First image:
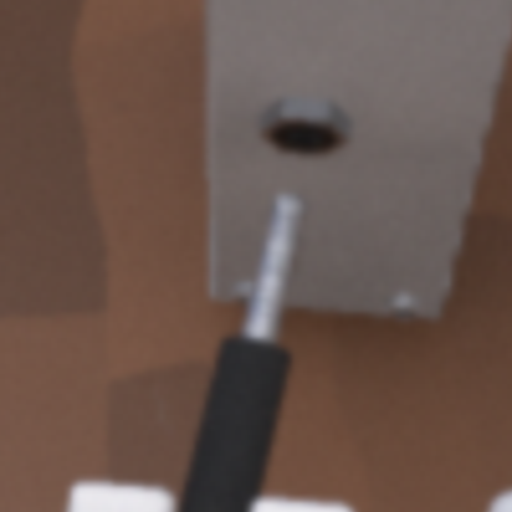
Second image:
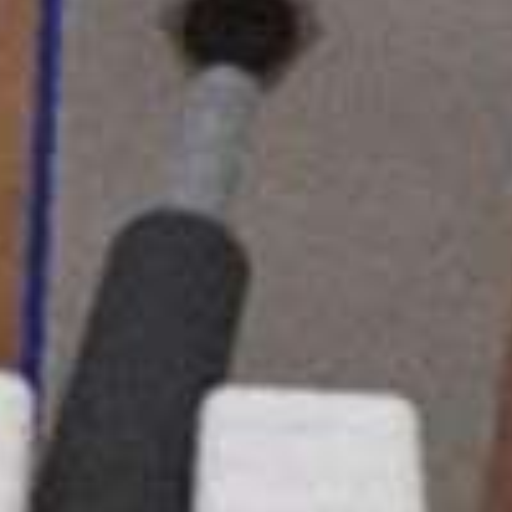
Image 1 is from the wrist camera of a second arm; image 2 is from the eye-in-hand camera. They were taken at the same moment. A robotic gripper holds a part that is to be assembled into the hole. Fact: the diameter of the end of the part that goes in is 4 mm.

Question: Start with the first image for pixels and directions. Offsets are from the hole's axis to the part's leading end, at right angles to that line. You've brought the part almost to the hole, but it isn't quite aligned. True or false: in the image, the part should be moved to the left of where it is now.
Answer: False
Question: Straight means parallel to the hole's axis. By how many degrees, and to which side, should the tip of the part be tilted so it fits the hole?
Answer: 8° to the left
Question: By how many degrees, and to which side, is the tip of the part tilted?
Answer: 8° to the right
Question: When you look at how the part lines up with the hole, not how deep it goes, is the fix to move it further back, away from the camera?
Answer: Yes
